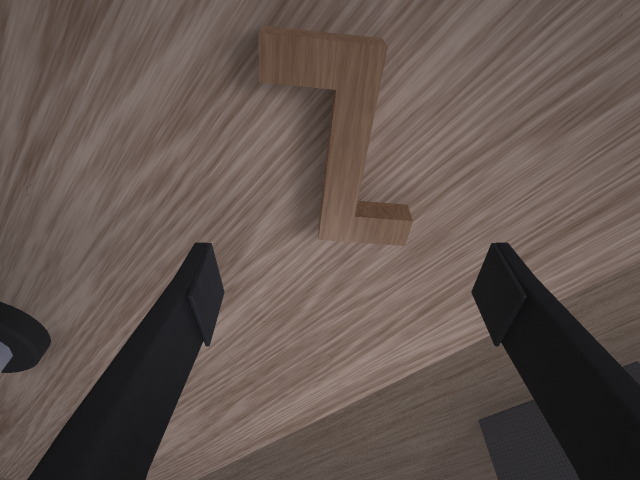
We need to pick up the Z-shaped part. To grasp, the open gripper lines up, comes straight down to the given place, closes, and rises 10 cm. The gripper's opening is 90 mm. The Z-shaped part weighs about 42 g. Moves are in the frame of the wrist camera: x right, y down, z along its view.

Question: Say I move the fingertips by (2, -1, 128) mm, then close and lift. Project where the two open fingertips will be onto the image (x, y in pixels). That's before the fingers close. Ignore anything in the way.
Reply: (273, 253) and (400, 253)

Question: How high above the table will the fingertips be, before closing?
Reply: 8 mm

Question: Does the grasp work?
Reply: No

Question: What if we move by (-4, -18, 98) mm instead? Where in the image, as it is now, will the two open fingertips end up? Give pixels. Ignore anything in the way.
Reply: (258, 227) and (402, 227)

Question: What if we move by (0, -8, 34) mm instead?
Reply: (241, 243) and (444, 243)
